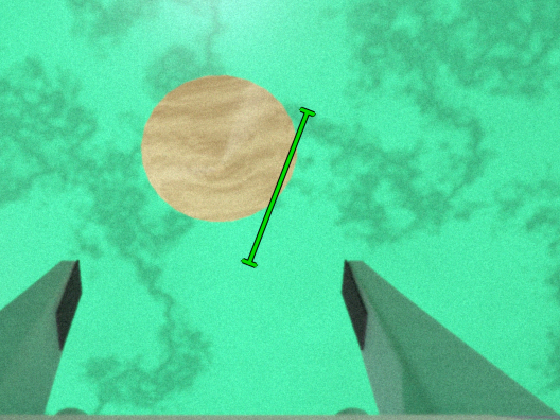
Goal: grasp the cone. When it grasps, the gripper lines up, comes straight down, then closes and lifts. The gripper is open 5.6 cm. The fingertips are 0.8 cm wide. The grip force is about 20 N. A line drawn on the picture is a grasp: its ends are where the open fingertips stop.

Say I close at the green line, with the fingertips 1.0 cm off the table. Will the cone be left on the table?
Yes
